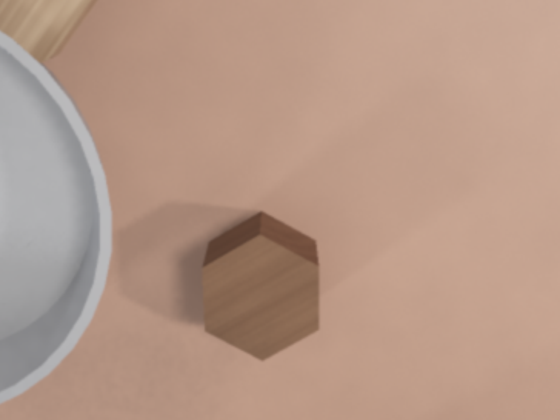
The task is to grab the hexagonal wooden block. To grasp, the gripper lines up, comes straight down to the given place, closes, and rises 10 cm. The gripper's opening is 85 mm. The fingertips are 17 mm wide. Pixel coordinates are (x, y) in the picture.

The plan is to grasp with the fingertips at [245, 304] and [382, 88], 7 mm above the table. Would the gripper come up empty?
Yes.
